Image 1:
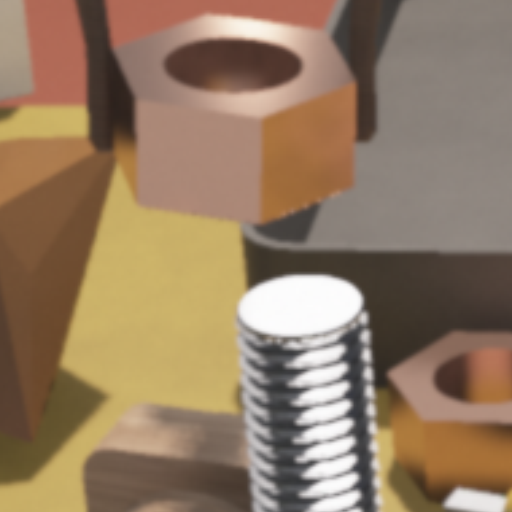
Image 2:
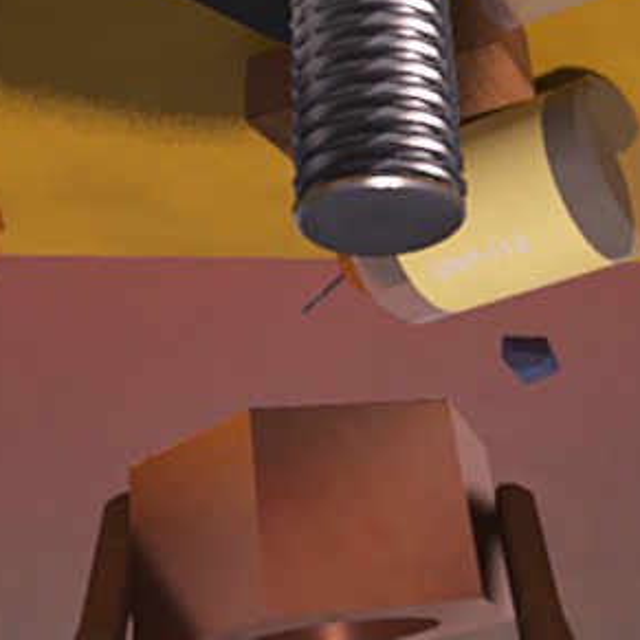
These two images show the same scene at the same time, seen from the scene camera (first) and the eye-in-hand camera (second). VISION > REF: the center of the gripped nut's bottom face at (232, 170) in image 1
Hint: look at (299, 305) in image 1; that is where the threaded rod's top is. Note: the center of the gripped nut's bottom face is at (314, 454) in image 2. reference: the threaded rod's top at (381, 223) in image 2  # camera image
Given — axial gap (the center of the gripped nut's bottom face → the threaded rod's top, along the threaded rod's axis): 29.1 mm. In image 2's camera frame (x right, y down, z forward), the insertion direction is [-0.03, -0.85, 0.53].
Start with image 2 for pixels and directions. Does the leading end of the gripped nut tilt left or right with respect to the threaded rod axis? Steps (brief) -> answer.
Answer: Leading end at (314, 454)
20 mm back along its center line: (333, 633)
If it were straight, that would be at (316, 635)
The difference has a component of 16.4 px right
At about 8.93 px/mm, that's 16.4 / 8.93 = 1.8 mm
Its tail end leans asin(1.8 / 20) = 5° that way, so its leading end points left
Final answer: left

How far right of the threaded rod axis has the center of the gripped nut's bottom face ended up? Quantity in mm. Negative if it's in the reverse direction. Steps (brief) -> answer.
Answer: Leading end at (314, 454), threaded rod at (381, 223)
Gap along the axis ≈ 29.1 mm
Pushed straight on, it lands at (310, 236)
Its miss has a component of 70.6 px left
Scale that way ≈ 7.43 px/mm
Offset = 70.6 / 7.43 = 9.5 mm
Final answer: -9.5

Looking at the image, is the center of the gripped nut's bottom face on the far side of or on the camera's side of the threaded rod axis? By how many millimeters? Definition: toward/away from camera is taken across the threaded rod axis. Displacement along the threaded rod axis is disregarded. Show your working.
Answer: Image 2: leading end at (314, 454), threaded rod at (381, 223)
Image 1: leading end at (232, 170), threaded rod at (299, 305)
Let g be the gap along the axis, d the offset away from image 2's camera, and s the offset to the right in image 2
s ≈ -9.5 mm
In image 2 it looks 27.5 mm out along the axis: 0.9 g + 0.43 d + 0.02 s = 27.5
In image 1 it looks 24.6 mm out along the axis: 0.89 g - 0.46 d - 0.04 s = 24.6
Solving: g = 29.1 mm, d = 3.6 mm
Final answer: far side, 3.6 mm

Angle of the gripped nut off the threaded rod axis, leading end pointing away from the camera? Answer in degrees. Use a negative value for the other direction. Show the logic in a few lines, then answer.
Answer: Leading end at (314, 454)
20 mm back along its center line: (333, 633)
If it were straight, that would be at (316, 635)
The difference has a component of 0.1 px towards the camera
At about 1.07 px/mm, that's 0.1 / 1.07 = 0.1 mm
Its tail end leans asin(0.1 / 20) = 0° that way
Final answer: 0
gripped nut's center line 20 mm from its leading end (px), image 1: (233, 66)
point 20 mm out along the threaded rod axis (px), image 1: (291, 205)
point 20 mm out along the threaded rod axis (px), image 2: (388, 369)
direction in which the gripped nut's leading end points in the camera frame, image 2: [-0.12, -0.84, 0.53]
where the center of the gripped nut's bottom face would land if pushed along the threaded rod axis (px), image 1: (246, 316)

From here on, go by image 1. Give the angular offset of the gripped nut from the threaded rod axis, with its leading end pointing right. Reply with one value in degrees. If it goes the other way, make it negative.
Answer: -5

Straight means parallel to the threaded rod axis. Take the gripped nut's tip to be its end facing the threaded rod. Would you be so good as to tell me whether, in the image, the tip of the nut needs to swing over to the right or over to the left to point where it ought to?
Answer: It needs to swing 5° over to the right.
